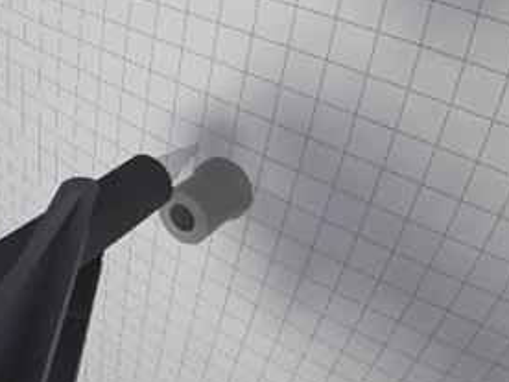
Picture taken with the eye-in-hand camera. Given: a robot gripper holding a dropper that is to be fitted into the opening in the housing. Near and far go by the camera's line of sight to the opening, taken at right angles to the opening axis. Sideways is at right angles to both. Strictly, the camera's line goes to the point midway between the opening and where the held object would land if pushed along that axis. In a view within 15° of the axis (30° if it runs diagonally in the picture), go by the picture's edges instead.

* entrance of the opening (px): (181, 218)
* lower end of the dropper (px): (196, 146)
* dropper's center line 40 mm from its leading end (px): (117, 202)
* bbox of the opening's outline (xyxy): [169, 204, 194, 231]
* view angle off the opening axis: 48°
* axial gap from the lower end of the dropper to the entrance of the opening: 2.8 mm
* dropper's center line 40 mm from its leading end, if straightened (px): (114, 193)
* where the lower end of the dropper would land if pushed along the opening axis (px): (201, 143)
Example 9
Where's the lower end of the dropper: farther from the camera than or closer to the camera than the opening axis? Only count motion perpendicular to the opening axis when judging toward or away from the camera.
closer
